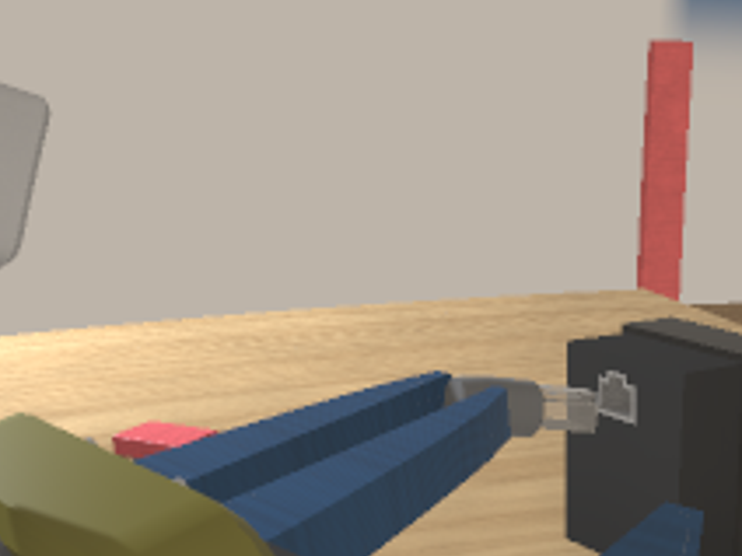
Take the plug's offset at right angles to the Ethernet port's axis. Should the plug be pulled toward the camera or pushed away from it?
pushed
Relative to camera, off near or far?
Near
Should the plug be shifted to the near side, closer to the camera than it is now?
No
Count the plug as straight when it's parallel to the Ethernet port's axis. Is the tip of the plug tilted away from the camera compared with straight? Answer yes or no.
no
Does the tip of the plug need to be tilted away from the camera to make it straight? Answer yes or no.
yes
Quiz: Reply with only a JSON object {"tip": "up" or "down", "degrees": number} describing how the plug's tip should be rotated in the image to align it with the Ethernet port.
{"tip": "up", "degrees": 14}
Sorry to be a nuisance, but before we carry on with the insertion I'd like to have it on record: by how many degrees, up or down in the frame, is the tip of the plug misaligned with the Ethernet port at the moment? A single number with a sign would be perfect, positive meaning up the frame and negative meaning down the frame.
-14°
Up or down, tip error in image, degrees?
Down 14°
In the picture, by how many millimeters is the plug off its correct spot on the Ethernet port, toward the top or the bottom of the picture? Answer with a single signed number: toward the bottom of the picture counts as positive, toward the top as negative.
+2.0 mm
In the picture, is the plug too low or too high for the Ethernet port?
It's too low in the picture.
